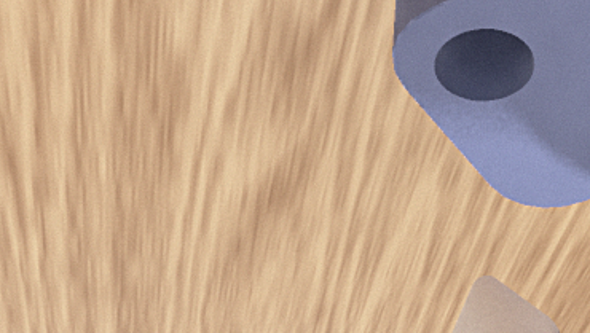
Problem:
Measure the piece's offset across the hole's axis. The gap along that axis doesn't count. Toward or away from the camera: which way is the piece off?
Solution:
Away from the camera
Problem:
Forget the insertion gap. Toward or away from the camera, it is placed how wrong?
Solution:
Too far away from the camera
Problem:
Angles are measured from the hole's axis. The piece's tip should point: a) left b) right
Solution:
b
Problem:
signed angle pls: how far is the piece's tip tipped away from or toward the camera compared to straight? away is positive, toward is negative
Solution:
+17°
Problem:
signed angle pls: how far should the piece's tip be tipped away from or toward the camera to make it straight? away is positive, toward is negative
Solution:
-17°
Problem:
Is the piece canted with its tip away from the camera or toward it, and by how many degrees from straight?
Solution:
Tip away from the camera, 17°
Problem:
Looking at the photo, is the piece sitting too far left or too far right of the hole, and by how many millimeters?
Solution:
Too far left, 0.7 mm
